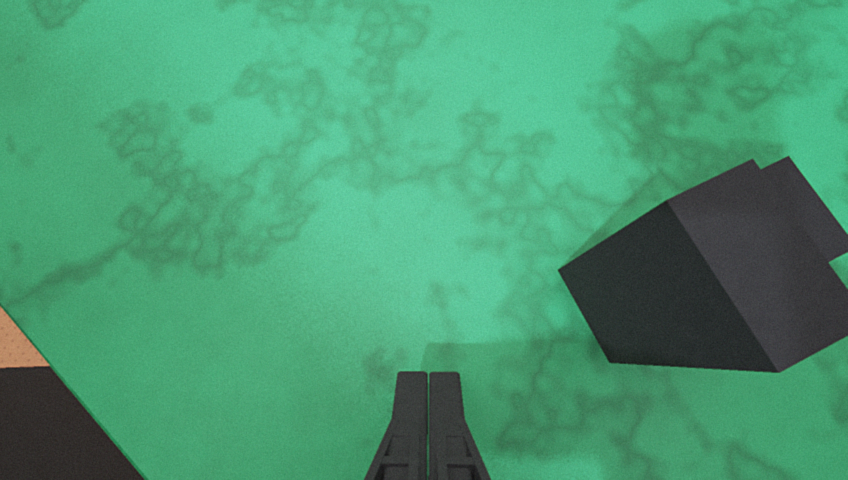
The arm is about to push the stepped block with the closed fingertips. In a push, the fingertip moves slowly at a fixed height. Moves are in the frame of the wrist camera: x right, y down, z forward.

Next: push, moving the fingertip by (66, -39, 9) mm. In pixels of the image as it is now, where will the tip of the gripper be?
(632, 262)

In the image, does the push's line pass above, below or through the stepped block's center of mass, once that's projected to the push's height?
Above it

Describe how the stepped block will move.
It slides, and turns clockwise by about 10° (seen from above).
